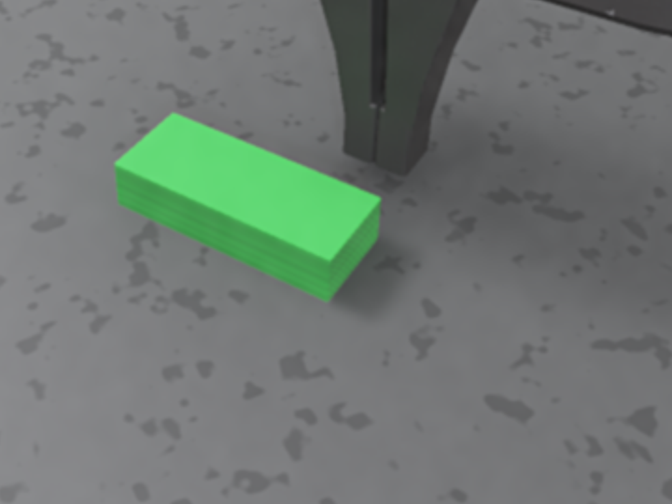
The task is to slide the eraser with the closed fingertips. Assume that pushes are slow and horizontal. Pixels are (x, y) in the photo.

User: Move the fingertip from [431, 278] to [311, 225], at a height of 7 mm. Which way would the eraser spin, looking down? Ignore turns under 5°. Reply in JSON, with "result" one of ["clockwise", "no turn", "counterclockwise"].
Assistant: {"result": "no turn"}
